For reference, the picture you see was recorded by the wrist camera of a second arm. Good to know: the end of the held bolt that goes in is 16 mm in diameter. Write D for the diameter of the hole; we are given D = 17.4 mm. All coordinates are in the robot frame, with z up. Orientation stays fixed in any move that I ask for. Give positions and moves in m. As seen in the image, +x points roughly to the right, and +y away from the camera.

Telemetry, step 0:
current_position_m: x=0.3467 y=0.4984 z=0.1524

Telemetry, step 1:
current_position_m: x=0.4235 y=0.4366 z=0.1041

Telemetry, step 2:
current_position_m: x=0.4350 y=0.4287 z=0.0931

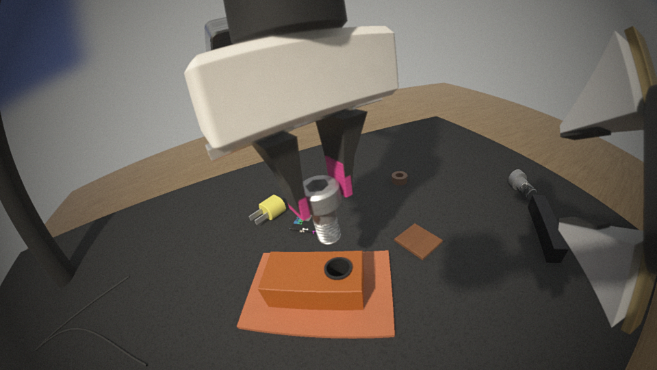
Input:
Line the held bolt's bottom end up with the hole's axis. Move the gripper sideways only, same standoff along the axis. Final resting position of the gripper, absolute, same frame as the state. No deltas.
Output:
x=0.4372 y=0.4257 z=0.0931
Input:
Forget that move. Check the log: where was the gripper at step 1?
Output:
x=0.4235 y=0.4366 z=0.1041
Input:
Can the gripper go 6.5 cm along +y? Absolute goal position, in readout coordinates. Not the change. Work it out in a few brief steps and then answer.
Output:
Now at x=0.4350 y=0.4287 z=0.0931
Move by x=0.0000 y=0.0650 z=0.0000
x: 0.4350 + 0.0000 = 0.4350
y: 0.4287 + 0.0650 = 0.4937
z: 0.0931 + 0.0000 = 0.0931
So: x=0.4350 y=0.4937 z=0.0931
